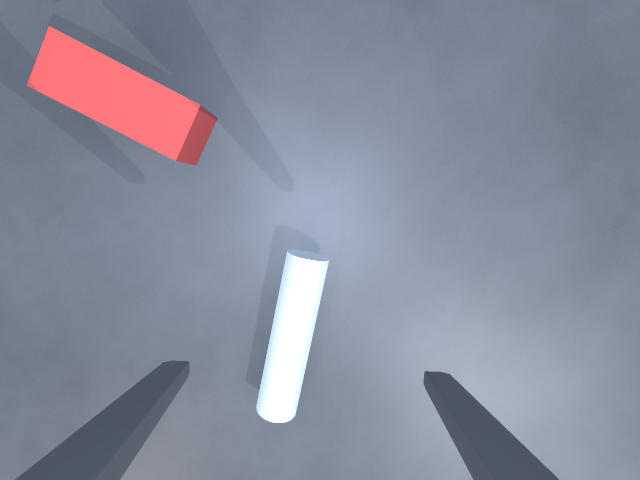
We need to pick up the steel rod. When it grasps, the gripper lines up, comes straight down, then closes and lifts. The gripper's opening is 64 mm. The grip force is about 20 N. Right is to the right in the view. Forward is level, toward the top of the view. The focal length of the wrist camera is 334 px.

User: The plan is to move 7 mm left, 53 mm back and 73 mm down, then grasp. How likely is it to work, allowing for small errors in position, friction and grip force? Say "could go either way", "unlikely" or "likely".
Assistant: likely

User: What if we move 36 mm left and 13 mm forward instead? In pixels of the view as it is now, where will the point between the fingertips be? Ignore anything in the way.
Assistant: (170, 326)

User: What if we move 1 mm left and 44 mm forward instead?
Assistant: (302, 213)

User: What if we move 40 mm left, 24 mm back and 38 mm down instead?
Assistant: (209, 379)

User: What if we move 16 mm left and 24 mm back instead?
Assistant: (250, 452)

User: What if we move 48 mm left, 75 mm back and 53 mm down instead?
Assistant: (206, 465)

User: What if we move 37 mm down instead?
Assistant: (309, 321)

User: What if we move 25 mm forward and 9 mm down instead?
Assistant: (307, 274)

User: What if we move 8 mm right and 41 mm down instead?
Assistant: (331, 317)
